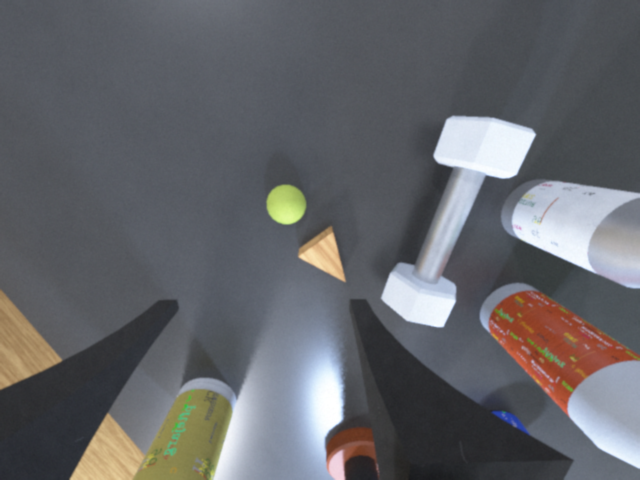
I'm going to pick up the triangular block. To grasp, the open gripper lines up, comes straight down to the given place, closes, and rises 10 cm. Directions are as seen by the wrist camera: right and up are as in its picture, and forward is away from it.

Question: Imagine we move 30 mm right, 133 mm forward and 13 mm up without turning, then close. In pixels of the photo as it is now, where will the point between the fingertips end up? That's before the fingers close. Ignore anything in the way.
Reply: [326, 255]

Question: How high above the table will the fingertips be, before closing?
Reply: 16 mm

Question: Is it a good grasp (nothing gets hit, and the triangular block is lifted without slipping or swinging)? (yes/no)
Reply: yes

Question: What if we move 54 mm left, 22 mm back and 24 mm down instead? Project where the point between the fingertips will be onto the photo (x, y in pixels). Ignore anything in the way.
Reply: [94, 389]

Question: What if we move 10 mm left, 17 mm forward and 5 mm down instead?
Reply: [252, 304]

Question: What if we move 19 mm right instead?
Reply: [309, 303]

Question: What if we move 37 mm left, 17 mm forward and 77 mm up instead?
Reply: [198, 140]

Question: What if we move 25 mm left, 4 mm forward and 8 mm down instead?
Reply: [211, 318]

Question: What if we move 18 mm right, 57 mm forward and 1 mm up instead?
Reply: [310, 280]

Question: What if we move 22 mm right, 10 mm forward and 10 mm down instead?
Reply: [316, 320]
